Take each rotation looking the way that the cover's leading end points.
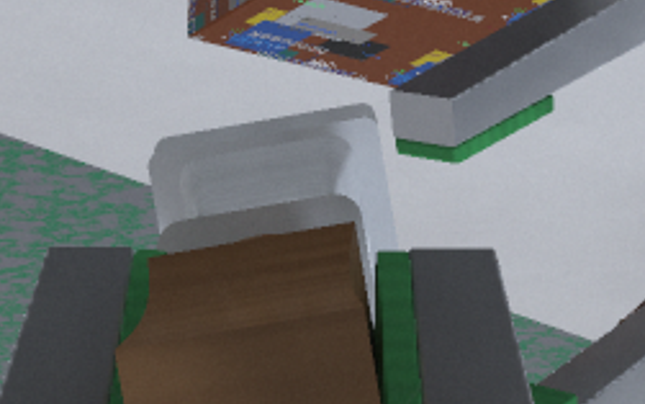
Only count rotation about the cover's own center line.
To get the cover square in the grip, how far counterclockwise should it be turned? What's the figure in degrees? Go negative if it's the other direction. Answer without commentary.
-10.2
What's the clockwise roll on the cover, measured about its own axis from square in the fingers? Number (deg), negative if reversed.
-10.2
